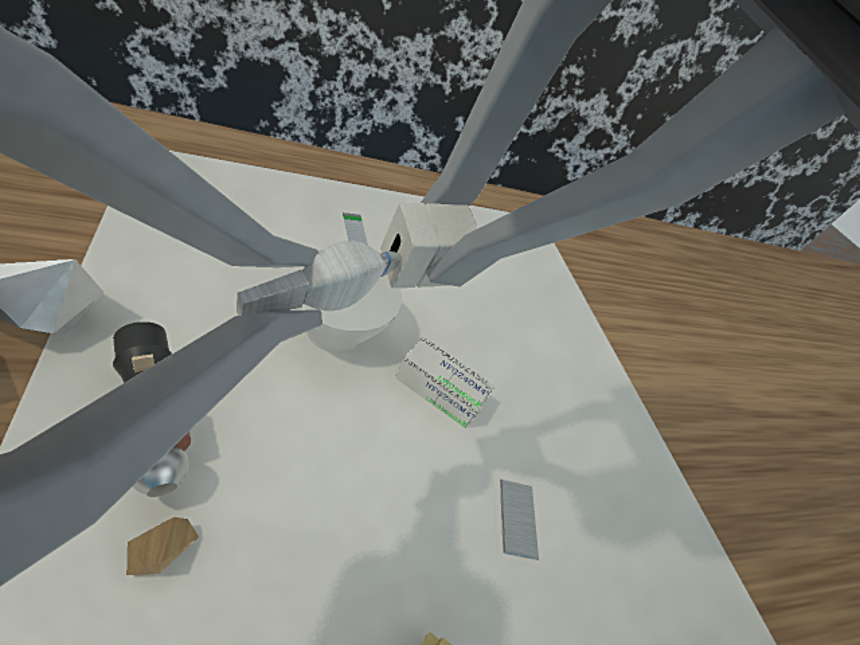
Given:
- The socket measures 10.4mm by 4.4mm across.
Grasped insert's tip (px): (397, 260)
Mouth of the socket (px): (395, 247)
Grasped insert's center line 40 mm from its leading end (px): (265, 299)
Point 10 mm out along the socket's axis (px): (363, 247)
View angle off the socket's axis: 68°
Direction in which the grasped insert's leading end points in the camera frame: [0.78, -0.31, 0.54]

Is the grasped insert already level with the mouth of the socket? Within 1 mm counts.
Yes
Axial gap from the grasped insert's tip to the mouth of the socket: 0.5 mm
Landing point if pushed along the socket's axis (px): (398, 260)
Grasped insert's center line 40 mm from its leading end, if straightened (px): (253, 263)

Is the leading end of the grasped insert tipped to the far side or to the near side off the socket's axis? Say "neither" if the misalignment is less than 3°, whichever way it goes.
Far side

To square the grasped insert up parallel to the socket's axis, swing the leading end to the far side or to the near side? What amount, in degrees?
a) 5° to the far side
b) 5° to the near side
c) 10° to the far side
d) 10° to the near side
d

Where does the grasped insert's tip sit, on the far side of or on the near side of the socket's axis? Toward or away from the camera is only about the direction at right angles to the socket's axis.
Near side

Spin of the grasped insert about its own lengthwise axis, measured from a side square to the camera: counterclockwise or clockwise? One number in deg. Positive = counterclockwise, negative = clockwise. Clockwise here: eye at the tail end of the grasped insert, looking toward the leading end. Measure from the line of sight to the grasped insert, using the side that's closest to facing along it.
27

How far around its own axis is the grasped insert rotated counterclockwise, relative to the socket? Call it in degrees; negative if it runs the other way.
-2

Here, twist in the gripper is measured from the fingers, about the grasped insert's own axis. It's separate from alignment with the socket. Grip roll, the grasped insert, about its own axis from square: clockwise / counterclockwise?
Counterclockwise
